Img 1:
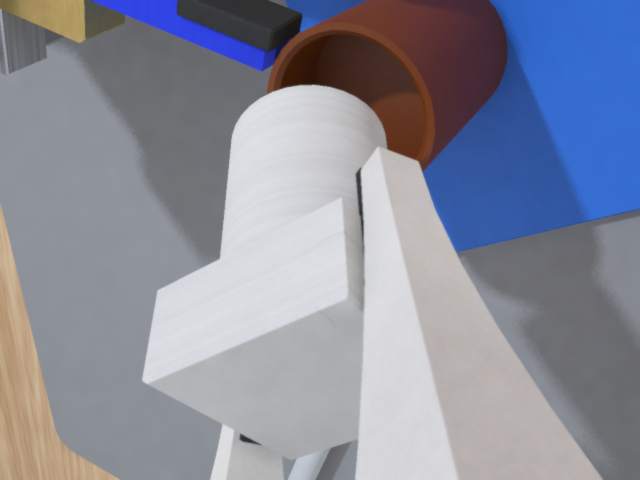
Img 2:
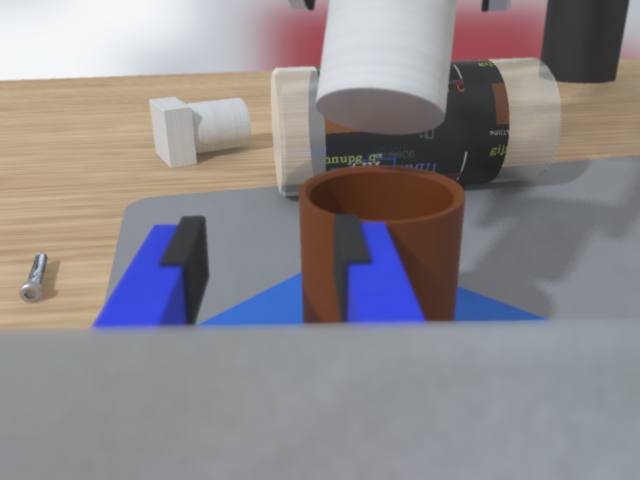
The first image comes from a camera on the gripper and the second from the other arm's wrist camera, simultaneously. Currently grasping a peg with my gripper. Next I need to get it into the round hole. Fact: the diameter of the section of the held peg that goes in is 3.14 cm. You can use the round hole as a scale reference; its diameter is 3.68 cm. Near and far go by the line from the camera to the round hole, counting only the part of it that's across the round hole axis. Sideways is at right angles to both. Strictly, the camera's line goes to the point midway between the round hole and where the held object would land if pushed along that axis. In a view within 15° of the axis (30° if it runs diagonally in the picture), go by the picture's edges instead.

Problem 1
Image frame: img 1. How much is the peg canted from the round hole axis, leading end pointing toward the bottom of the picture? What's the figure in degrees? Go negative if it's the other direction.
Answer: -32

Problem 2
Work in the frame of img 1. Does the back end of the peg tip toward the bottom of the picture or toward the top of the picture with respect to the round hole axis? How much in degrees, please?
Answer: down, 32°

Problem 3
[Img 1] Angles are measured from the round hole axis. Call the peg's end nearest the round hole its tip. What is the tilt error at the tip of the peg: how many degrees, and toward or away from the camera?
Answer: 11° away from the camera

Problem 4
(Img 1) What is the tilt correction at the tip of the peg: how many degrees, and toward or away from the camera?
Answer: 11° toward the camera

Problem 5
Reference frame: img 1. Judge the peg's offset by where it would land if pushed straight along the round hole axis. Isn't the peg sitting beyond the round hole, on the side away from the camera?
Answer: No

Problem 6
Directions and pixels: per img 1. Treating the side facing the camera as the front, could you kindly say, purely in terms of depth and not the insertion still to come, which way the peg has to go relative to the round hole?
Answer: Toward the back
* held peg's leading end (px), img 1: [309, 149]
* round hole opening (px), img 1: [345, 118]
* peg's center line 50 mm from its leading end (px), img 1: [313, 366]
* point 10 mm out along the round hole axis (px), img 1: [325, 133]
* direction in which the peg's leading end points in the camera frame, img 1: [-0.02, -0.75, 0.66]
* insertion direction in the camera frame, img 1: [0.47, -0.47, 0.74]
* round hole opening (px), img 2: [381, 190]
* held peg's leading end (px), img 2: [379, 113]
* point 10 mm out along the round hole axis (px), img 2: [382, 152]
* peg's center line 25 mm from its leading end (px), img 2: [390, 17]
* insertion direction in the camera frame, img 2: [0.02, 0.91, 0.42]
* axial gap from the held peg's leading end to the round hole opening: 19.6 mm
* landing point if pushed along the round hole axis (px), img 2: [377, 189]
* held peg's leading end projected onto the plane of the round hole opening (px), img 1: [351, 117]

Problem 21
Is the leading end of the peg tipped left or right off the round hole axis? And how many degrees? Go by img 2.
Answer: left, 5°

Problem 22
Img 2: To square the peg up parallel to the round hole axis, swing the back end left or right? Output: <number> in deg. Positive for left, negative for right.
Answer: 5

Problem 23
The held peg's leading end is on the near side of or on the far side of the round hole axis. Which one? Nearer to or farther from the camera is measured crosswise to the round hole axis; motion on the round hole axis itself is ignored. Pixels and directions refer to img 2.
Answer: far side
